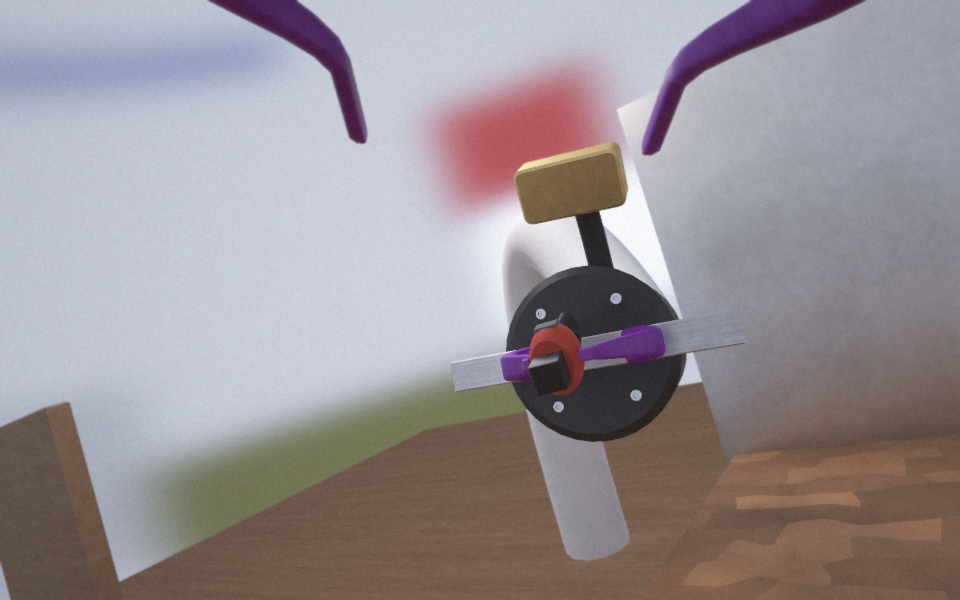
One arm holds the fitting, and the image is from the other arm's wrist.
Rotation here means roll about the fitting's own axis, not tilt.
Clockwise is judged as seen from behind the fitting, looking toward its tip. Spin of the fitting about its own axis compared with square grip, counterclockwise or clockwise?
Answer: Clockwise
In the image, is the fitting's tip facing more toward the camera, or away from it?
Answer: Toward
